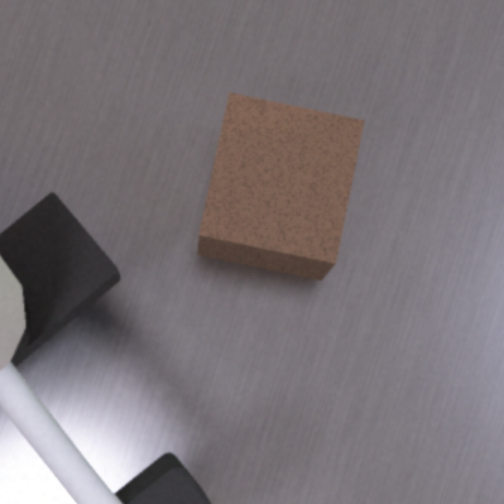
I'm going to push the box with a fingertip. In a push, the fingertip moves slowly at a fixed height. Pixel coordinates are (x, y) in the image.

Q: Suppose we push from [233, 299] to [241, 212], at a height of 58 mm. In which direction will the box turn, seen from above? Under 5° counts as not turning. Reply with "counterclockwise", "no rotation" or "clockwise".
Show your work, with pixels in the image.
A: In the image, it goes mostly up.
The center of mass is at [277, 190]. Projected to the push's height, it's at [280, 181].
The push's line passes left of the center of mass.
Pushing up, left of the center of mass, turns it clockwise.
Answer: clockwise
